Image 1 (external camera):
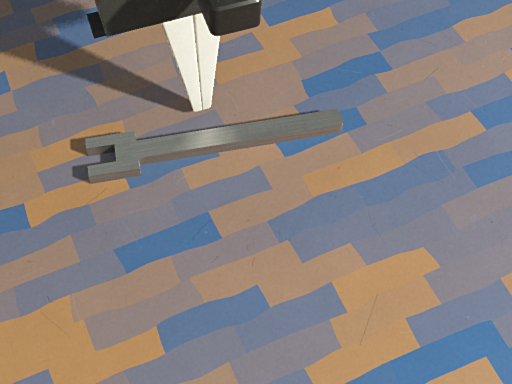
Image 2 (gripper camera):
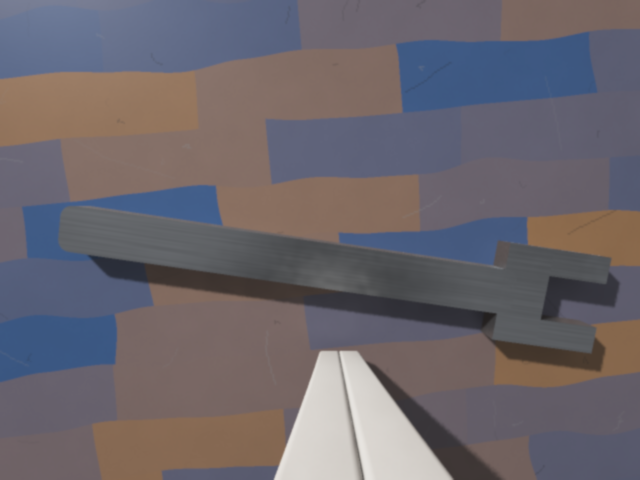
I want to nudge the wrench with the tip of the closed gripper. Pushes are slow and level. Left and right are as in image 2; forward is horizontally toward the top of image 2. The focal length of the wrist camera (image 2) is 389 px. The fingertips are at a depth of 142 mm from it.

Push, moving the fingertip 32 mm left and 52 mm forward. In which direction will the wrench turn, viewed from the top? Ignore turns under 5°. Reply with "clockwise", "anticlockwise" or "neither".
clockwise
